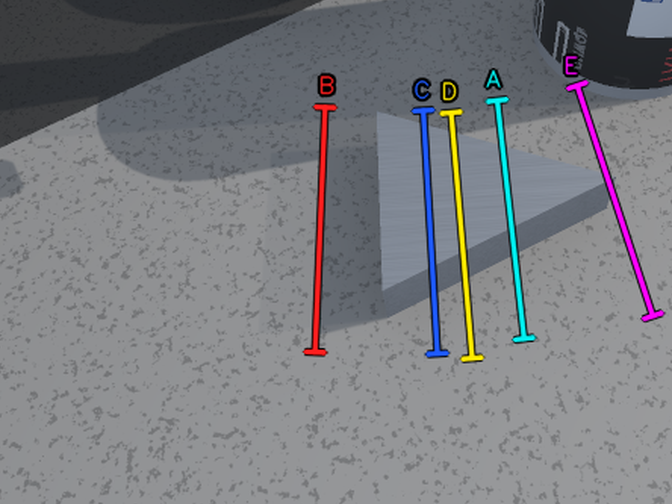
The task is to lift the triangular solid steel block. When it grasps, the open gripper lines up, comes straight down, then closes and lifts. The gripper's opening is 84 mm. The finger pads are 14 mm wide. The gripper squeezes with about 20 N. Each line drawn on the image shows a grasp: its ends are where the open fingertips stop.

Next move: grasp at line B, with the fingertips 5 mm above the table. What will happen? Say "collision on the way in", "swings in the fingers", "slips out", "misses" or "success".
misses
